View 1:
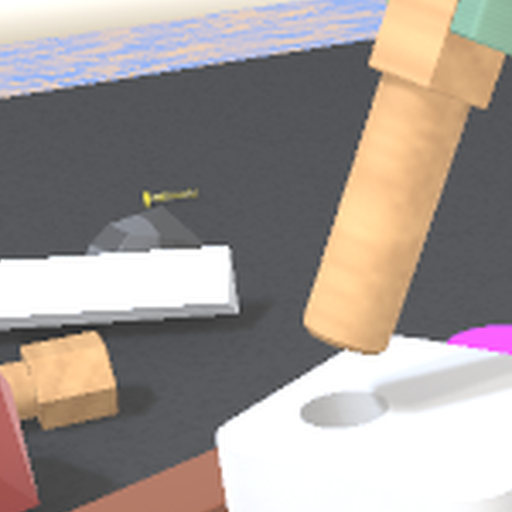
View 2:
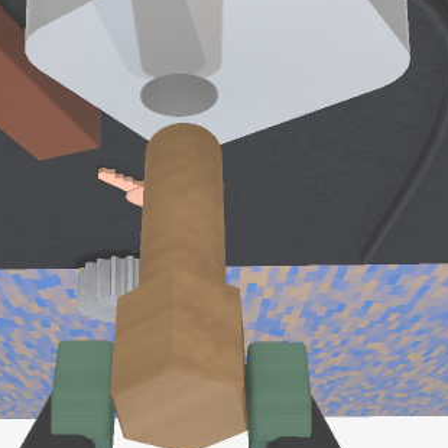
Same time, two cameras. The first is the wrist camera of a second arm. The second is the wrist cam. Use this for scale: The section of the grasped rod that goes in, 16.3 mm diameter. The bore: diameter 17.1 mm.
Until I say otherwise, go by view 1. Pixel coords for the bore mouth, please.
(344, 409)
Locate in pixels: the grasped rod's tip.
(343, 340)
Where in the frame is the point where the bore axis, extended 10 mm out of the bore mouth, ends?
(338, 359)
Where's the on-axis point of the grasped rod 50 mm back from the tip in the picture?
(432, 72)
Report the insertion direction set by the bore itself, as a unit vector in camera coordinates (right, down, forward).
[0.07, 0.86, 0.51]
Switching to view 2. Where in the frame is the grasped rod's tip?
(183, 152)
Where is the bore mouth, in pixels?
(179, 96)
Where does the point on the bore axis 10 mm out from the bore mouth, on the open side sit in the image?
(179, 138)
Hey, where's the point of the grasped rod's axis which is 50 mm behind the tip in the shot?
(182, 325)
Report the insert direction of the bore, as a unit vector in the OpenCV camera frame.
[0.00, -0.98, 0.19]
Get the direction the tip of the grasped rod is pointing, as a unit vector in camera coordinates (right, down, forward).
[0.02, -0.80, 0.60]
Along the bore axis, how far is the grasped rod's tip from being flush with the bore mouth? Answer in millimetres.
14 mm
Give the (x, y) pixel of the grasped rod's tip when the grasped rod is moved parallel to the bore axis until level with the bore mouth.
(183, 93)
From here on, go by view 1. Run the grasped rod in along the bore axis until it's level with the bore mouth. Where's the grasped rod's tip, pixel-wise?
(351, 409)
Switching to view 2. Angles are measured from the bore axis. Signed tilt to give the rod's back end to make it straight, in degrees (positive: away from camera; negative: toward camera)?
+26°
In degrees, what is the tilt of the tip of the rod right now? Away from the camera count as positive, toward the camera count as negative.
+26°
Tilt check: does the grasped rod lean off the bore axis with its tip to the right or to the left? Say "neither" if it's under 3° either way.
neither
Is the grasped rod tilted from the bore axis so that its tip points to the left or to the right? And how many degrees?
right, 1°
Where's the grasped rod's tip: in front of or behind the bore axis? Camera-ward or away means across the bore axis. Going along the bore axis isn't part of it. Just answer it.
in front
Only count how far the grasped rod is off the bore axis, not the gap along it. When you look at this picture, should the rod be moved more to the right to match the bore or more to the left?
left
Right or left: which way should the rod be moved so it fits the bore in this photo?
left
